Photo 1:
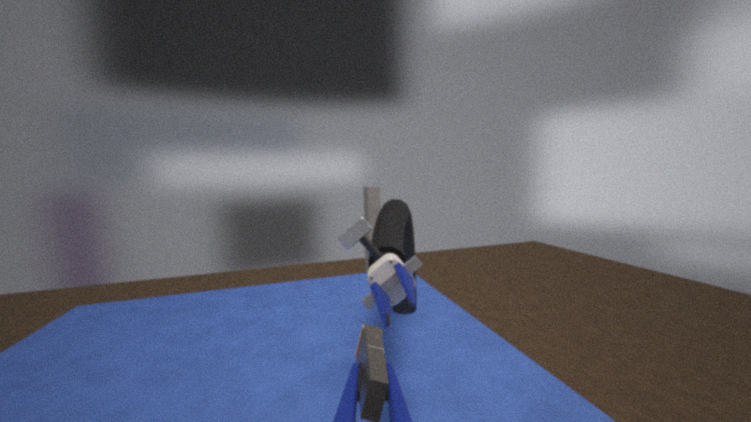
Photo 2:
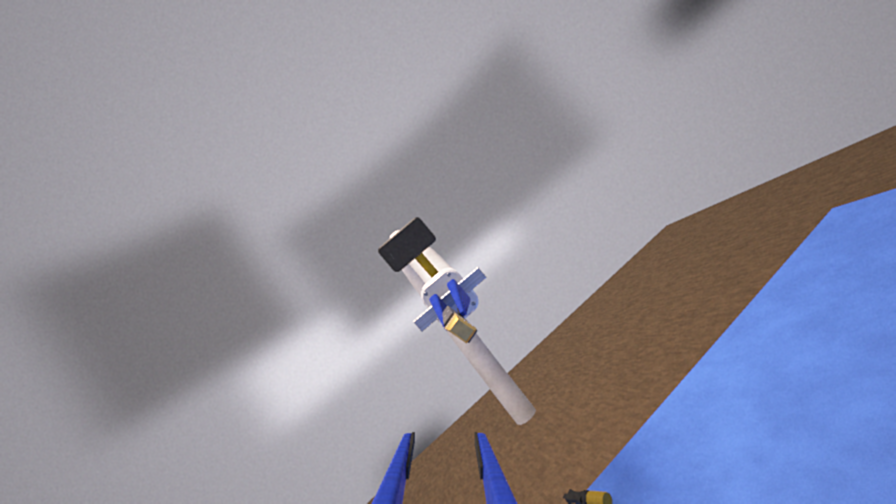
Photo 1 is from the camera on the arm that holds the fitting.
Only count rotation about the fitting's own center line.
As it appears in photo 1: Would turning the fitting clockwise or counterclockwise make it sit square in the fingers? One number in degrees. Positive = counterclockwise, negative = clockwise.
15

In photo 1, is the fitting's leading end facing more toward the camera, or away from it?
away
